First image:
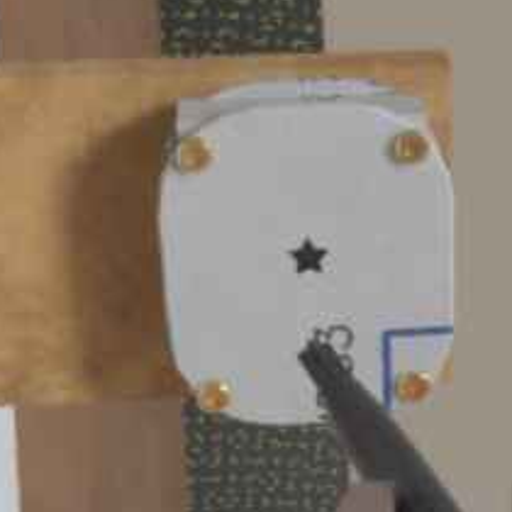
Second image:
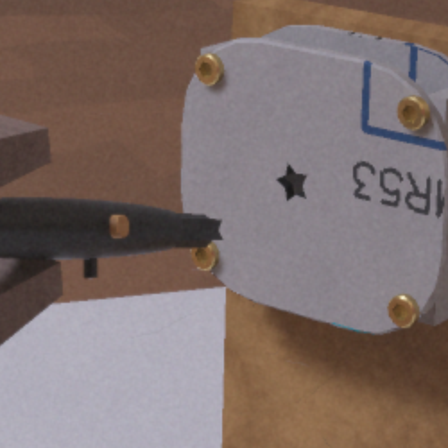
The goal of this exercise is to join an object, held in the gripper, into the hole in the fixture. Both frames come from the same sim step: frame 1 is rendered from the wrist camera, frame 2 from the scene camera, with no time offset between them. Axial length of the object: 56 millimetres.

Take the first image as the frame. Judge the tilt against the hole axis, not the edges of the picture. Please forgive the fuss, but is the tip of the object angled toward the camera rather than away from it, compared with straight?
Yes
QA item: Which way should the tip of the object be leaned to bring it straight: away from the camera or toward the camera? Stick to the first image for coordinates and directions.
The tip should be leaned 6° away from the camera.
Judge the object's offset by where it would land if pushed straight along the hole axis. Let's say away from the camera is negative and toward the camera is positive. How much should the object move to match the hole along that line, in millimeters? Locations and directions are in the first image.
+3.2 mm
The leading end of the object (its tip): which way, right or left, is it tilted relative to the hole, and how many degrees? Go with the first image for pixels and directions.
Left, 15°
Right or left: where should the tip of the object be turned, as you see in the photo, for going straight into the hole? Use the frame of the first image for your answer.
right
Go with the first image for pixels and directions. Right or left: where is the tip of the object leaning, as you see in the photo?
left
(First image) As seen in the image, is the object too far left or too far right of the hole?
Too far left
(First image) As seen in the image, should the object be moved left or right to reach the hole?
Right
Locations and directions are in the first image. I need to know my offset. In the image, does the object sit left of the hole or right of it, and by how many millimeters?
Left of it, 0.8 mm
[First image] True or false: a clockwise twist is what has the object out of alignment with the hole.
False
